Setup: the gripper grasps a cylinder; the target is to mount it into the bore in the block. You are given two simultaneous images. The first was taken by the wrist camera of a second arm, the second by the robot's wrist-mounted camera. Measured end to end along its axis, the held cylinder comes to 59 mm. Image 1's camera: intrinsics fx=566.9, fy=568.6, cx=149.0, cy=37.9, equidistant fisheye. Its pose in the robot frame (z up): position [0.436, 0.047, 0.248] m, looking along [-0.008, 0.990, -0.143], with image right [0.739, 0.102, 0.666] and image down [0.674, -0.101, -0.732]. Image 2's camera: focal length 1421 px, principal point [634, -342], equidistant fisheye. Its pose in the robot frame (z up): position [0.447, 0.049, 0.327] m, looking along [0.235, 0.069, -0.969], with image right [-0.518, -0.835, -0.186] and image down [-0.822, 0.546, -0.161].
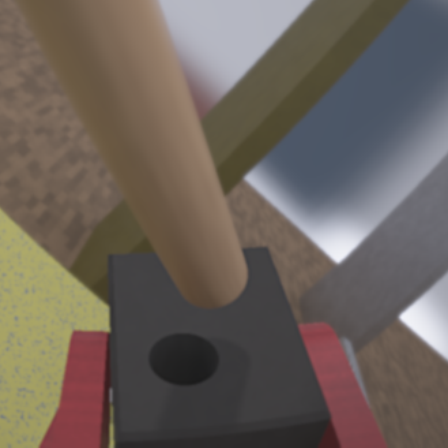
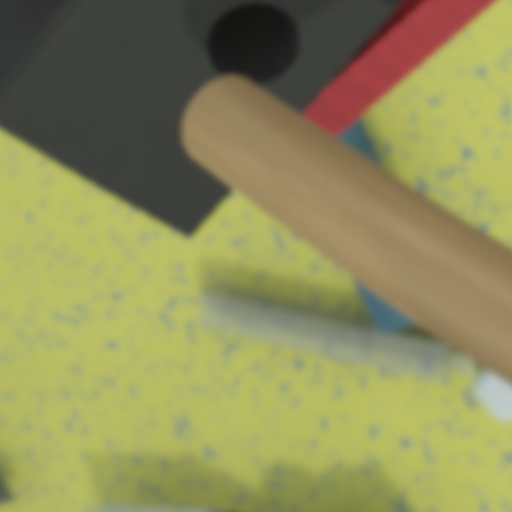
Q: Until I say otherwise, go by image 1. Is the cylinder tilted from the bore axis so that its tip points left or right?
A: right
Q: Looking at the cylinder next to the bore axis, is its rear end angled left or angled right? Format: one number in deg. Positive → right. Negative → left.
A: -14
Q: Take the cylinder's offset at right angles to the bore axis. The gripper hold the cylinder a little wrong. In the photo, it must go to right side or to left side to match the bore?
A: Left side
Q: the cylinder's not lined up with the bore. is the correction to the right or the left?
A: to the left
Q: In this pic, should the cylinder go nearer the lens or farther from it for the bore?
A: Nearer
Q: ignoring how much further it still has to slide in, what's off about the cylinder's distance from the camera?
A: it's too far
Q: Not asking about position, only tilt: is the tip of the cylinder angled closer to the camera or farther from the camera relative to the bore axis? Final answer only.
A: farther
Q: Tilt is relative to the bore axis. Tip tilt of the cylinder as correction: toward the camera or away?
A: As correction, the tip should be tilted 24° toward the camera.
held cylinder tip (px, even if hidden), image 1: [213, 279]
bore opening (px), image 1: [183, 358]
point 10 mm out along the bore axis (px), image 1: [189, 301]
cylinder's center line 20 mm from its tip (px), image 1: [170, 184]
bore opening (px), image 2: [253, 44]
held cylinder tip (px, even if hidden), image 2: [216, 115]
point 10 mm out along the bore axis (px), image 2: [272, 106]
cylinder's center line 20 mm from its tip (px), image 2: [376, 228]
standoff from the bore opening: 10.0 mm
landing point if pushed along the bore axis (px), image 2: [201, 52]
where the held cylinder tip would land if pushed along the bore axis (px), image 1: [206, 336]
